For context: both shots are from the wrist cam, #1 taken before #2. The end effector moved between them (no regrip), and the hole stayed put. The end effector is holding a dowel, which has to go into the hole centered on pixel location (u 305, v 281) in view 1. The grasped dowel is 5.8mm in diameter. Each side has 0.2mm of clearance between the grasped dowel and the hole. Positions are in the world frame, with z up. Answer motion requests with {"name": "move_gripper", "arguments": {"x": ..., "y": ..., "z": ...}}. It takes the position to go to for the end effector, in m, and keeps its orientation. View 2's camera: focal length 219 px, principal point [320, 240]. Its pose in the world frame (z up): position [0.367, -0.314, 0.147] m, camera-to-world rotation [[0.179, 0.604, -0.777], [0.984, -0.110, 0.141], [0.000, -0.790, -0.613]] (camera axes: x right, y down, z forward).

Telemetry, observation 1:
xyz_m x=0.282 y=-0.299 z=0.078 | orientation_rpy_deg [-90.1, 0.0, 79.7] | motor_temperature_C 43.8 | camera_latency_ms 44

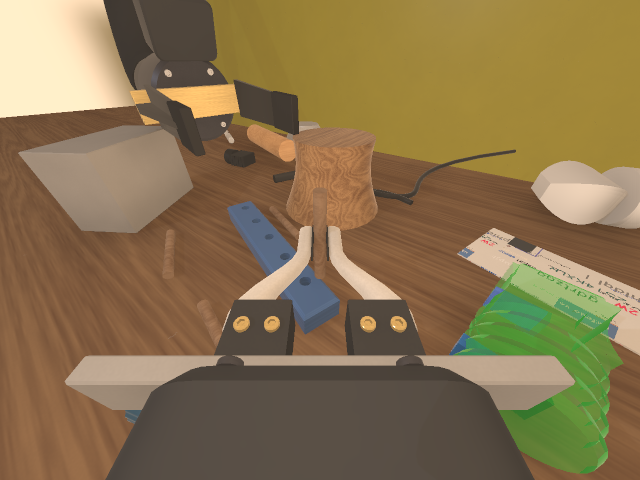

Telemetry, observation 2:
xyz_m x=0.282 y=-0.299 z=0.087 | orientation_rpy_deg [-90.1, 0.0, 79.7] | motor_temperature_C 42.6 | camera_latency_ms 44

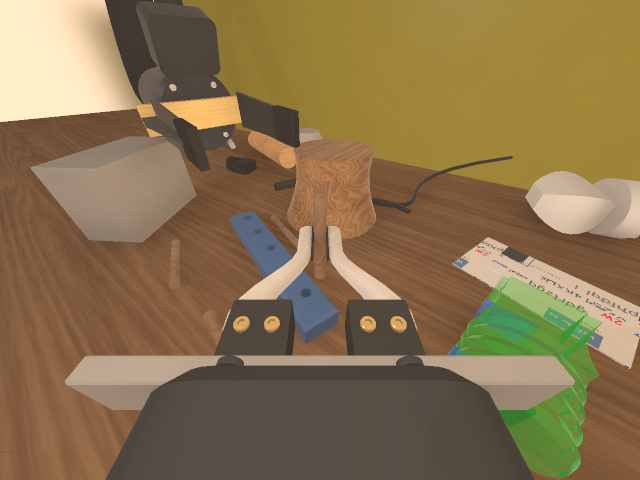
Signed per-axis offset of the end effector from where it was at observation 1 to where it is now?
x=0.000 y=0.000 z=0.009

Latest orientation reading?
[-90.1, 0.0, 79.7]
